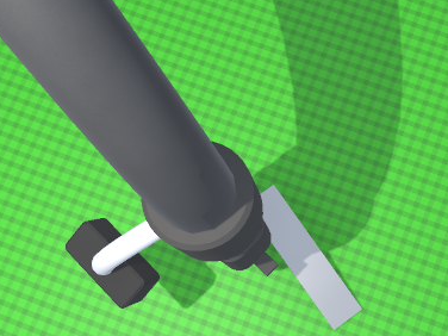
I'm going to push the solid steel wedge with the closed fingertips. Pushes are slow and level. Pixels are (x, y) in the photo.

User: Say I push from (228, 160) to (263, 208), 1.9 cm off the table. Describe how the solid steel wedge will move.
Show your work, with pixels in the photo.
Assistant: In the photo, it goes mostly down.
The center of mass is at (292, 242).
The push's line passes through the center of mass.
Pushing down, through the center of mass, slides it with almost no turn.
Answer: It slides along with almost no turn.
